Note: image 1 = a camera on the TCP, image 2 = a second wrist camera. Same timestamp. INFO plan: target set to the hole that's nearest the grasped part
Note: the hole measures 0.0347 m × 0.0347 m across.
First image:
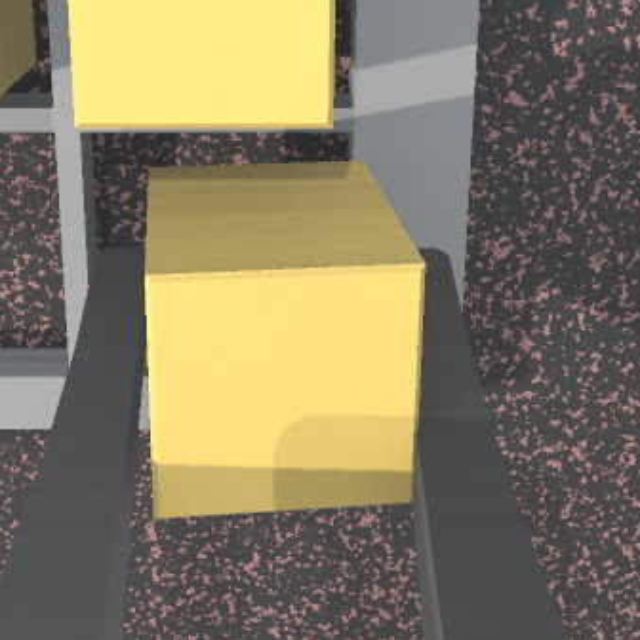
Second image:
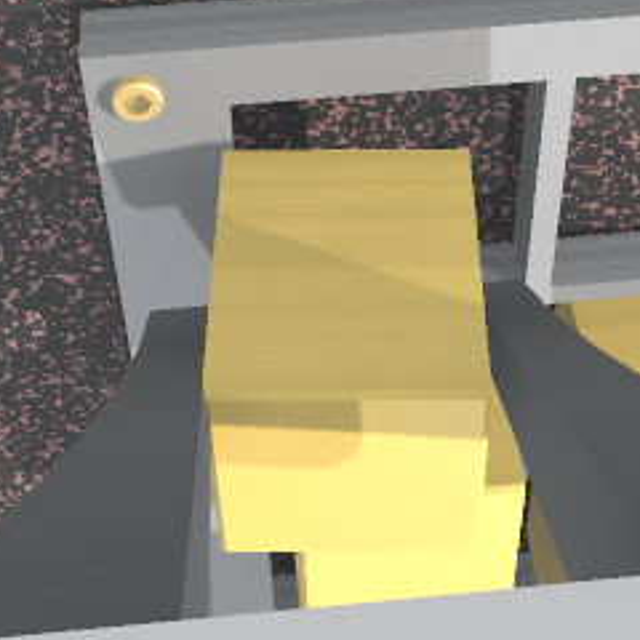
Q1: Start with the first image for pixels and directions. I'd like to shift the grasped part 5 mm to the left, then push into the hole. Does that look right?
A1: Not yet. Tilt the grasped part's rear end 6° to the left, pivoting on its leading end. Then make that move, and guide it straight in.
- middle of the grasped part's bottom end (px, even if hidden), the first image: (257, 261)
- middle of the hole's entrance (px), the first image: (218, 258)
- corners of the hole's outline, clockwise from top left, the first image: (80, 132), (353, 132), (347, 376), (92, 376)
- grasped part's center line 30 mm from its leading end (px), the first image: (283, 379)
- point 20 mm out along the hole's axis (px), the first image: (209, 328)
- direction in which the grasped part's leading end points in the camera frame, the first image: [-0.10, -0.28, 0.96]
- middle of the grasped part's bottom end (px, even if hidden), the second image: (347, 230)
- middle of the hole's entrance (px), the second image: (388, 204)
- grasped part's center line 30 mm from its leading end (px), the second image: (347, 449)
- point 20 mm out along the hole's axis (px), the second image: (411, 338)
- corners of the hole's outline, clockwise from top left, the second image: (229, 105), (547, 80), (525, 289), (248, 313)
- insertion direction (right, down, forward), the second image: [-0.09, -0.67, 0.74]
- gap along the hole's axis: 3 mm
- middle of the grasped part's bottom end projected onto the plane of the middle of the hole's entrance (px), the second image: (344, 213)
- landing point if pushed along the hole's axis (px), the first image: (257, 252)
